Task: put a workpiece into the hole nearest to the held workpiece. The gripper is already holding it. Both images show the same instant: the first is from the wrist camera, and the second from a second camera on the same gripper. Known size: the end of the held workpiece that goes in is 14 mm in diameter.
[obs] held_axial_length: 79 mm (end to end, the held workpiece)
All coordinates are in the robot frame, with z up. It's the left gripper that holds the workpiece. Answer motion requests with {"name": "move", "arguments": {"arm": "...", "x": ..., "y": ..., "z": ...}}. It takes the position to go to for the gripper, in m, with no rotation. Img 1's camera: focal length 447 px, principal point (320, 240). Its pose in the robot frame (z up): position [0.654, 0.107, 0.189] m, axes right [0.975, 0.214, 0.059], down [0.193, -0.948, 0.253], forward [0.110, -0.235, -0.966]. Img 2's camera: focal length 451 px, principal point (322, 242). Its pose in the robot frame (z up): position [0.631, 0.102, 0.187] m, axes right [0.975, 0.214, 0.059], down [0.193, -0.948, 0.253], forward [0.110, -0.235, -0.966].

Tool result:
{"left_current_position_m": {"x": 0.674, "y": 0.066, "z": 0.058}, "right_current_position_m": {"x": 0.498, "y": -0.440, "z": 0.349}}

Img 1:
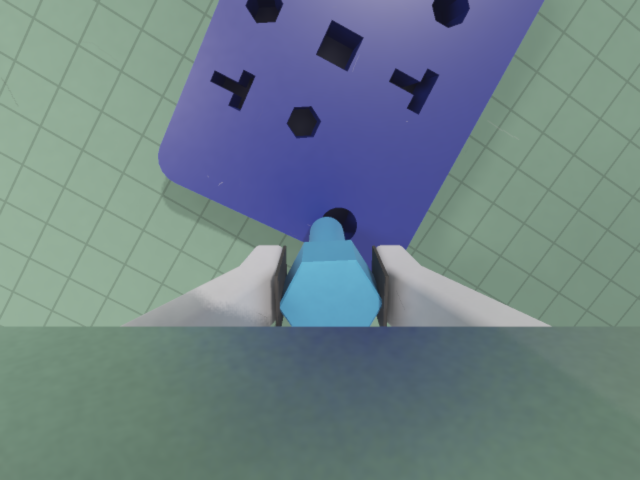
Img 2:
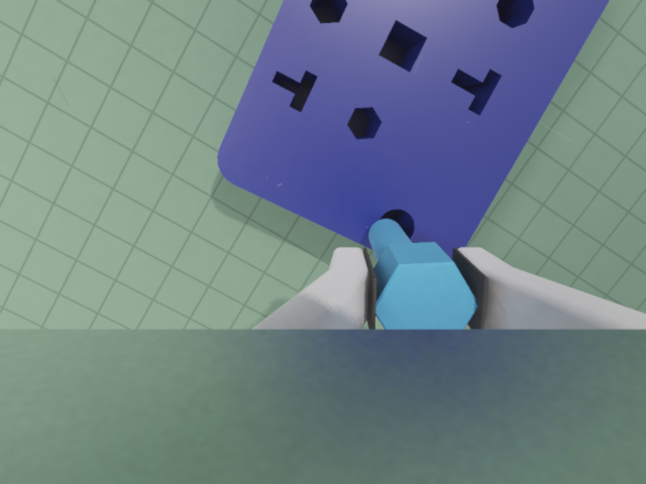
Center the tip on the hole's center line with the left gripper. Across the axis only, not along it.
{"name": "move", "arguments": {"arm": "left", "x": 0.679, "y": 0.069, "z": 0.058}}

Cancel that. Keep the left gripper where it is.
{"name": "move", "arguments": {"arm": "left", "x": 0.674, "y": 0.066, "z": 0.058}}
